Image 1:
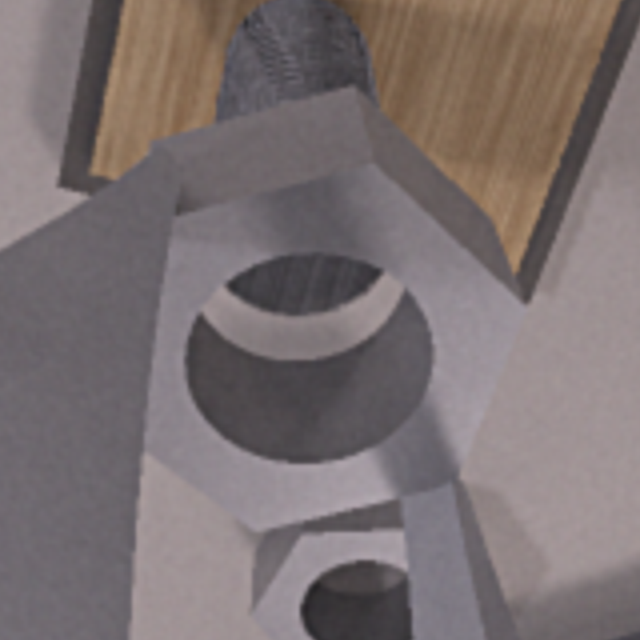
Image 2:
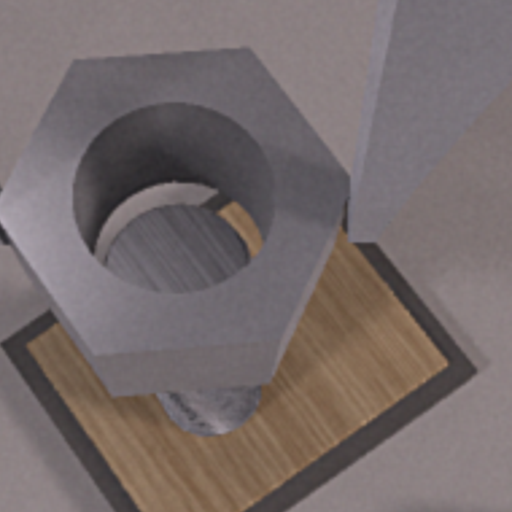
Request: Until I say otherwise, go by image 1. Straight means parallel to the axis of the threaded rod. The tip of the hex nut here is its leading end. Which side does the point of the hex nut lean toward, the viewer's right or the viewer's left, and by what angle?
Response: The viewer's left, 3°
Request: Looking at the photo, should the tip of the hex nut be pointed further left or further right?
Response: It should be pointed further right.
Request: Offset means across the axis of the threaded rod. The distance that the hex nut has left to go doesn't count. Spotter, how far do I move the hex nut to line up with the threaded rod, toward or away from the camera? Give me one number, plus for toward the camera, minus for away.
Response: +1.6 mm
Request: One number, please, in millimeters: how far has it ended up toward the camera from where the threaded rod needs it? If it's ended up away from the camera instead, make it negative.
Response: -1.6 mm
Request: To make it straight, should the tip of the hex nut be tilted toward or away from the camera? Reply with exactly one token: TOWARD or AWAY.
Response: AWAY
